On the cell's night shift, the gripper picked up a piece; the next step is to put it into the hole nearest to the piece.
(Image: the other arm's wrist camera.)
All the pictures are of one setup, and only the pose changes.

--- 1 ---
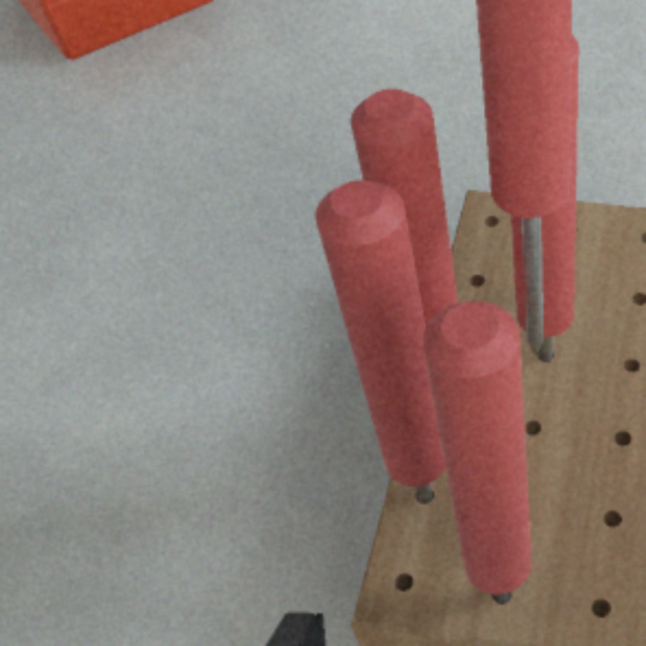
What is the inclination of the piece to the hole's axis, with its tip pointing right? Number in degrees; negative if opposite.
0
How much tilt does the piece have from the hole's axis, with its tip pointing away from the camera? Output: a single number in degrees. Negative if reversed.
0
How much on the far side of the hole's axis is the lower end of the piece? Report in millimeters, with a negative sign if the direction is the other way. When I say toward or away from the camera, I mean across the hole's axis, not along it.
-1.4
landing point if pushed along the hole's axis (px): (538, 434)
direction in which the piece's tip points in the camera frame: [-0.01, 0.55, 0.83]

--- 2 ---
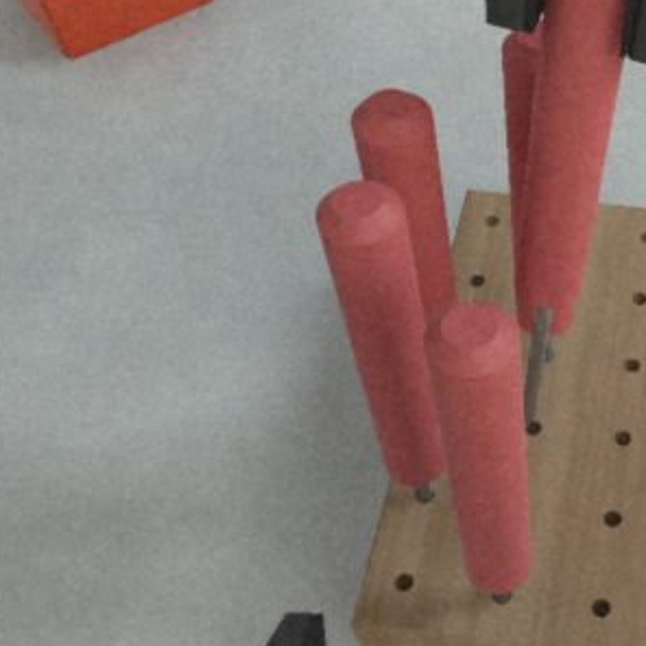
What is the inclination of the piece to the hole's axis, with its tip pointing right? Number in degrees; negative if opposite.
-7
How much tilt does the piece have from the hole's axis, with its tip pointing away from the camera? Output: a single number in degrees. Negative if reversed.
-4
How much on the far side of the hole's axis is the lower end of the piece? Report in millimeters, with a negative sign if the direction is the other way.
-0.4
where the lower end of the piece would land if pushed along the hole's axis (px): (526, 429)
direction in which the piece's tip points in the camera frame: [-0.12, 0.61, 0.78]

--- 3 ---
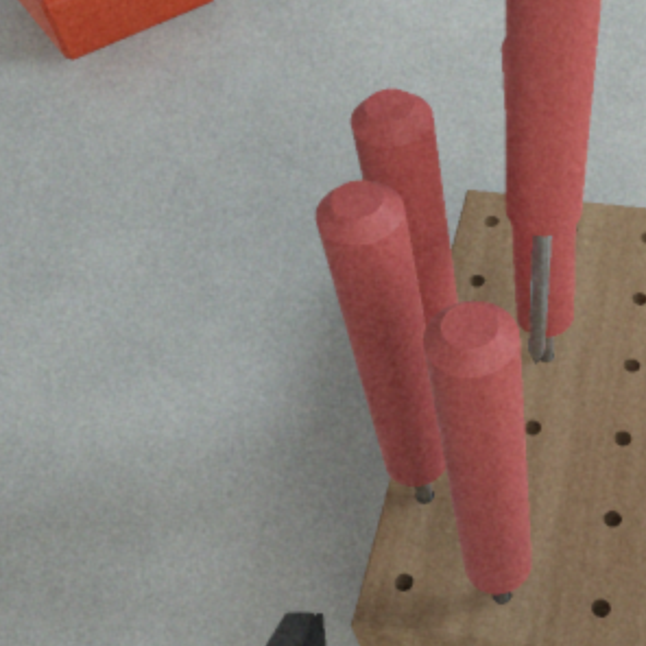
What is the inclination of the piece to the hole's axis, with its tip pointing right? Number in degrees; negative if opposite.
-3
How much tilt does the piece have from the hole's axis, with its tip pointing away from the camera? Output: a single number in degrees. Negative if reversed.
+1
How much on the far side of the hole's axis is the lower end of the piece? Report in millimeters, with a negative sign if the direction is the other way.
-0.6
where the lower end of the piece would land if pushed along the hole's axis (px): (538, 430)
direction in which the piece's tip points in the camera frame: [-0.05, 0.54, 0.84]
